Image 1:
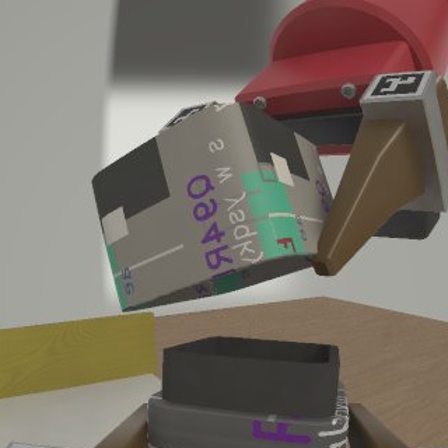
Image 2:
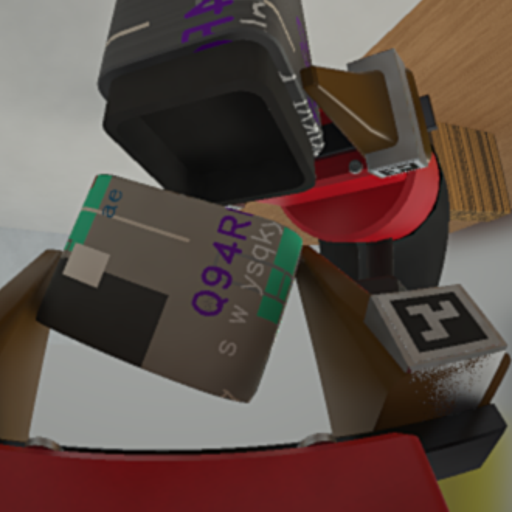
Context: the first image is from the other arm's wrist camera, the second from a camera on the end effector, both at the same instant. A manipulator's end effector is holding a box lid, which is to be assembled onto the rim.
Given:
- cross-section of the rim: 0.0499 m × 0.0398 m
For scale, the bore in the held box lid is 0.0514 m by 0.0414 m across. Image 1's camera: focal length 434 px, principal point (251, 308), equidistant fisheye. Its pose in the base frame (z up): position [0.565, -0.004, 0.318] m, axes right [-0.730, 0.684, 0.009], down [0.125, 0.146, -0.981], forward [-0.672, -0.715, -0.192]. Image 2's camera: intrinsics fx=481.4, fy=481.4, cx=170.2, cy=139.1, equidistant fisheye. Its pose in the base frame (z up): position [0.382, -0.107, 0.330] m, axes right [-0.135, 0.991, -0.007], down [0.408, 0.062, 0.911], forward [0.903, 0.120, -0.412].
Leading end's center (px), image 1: (246, 280)
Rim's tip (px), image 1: (263, 348)
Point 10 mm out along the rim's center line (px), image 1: (265, 310)
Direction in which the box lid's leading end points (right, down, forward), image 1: [0.27, 0.96, -0.01]
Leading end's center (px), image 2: (207, 234)
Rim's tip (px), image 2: (217, 158)
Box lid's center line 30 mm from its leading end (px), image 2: (163, 354)
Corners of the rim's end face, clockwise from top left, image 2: (91, 119), (262, 73), (320, 189), (188, 212)
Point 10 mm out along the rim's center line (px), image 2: (216, 194)
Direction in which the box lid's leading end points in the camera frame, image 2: [0.35, -0.87, 0.36]
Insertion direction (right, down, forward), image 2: [0.07, -0.83, 0.56]
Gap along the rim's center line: 17 mm
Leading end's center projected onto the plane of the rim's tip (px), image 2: (209, 172)
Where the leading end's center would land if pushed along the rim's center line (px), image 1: (242, 348)

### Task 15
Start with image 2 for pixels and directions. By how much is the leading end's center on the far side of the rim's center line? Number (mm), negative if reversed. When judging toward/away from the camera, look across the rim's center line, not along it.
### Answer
7

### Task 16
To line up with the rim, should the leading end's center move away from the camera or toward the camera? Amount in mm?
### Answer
Toward, 7 mm

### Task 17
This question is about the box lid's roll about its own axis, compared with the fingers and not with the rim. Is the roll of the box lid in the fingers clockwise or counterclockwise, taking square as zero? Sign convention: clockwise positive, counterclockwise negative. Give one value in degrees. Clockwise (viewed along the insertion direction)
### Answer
-12

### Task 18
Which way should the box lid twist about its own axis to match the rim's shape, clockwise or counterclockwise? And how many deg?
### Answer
Counterclockwise, 17°

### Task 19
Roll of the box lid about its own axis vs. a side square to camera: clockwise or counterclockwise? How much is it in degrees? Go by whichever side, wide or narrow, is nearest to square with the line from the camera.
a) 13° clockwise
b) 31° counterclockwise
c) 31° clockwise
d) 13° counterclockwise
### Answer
d

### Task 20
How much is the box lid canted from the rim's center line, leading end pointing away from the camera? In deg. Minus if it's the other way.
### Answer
-10

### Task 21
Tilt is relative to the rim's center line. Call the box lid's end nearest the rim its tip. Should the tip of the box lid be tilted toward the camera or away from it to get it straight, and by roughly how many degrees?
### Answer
Away from the camera, 10°

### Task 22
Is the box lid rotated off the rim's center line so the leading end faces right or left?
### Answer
Right

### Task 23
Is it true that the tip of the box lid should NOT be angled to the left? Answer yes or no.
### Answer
no

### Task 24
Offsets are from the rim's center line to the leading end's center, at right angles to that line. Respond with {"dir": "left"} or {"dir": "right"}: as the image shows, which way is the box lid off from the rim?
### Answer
{"dir": "left"}

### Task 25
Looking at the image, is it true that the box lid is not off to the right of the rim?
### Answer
Yes
